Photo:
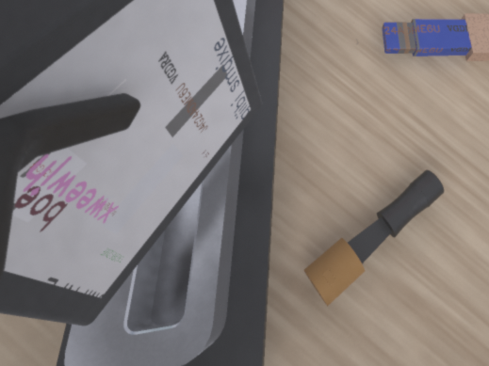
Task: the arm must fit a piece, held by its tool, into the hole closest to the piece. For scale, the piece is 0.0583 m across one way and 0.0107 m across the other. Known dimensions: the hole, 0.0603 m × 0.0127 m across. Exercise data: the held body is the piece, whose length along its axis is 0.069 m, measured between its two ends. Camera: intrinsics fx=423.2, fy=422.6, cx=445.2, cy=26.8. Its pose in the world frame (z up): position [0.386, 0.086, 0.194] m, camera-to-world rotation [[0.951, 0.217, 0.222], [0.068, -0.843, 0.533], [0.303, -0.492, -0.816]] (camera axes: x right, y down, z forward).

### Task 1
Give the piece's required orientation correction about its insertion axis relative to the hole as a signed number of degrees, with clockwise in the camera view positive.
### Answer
-31°
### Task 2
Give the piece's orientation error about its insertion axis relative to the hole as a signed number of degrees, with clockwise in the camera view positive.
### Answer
31°
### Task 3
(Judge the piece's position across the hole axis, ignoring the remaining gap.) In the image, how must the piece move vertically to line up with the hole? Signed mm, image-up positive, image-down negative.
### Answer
-0.8 mm
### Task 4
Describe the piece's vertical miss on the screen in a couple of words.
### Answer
Too far up
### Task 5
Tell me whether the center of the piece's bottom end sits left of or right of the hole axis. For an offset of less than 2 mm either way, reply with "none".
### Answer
Right
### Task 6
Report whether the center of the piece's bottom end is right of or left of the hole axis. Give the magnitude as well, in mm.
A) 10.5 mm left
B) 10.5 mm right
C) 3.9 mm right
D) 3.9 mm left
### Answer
C
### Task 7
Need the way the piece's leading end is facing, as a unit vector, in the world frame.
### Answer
[0.12, -0.12, -0.99]
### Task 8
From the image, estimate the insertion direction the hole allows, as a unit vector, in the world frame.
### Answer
[0.00, 0.00, -1.00]
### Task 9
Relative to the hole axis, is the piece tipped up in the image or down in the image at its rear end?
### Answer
Up
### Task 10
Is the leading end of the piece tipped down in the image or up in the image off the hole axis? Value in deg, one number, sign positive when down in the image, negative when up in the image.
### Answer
7
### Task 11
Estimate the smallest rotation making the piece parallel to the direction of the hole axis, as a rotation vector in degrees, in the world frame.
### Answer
[7, 7, 0]
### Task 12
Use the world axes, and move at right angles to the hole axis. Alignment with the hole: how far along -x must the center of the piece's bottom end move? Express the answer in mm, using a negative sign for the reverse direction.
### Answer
3.8
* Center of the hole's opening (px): (174, 202)
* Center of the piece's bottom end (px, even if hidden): (173, 186)
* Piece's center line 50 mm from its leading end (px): (81, 86)
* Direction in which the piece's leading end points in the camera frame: [-0.20, 0.61, 0.77]
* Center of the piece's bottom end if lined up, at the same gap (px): (155, 189)
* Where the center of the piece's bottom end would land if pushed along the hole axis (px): (189, 200)
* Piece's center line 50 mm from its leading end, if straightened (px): (102, 127)
